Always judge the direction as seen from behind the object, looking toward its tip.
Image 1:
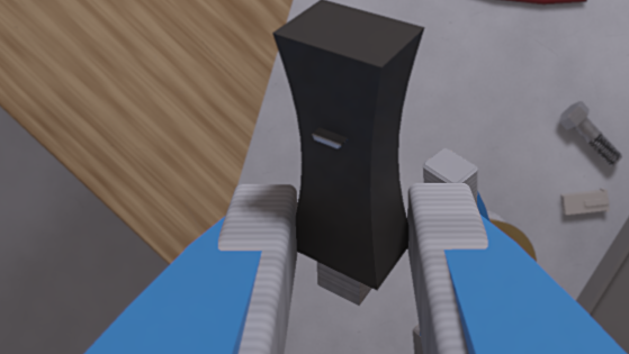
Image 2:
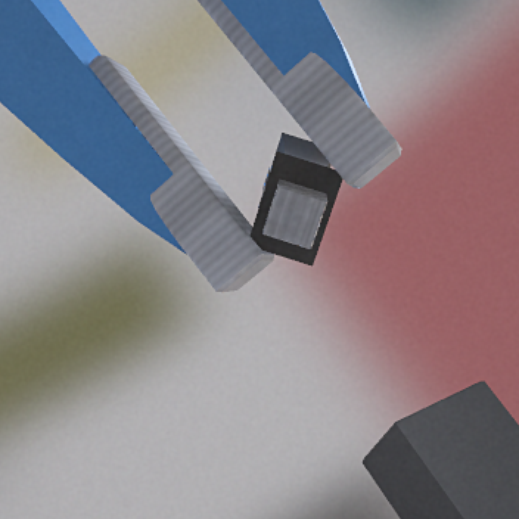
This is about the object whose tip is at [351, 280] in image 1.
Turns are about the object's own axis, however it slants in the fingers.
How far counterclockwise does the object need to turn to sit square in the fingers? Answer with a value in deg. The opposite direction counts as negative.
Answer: 31.8
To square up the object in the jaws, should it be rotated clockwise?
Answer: No
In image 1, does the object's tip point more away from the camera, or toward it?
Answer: Away
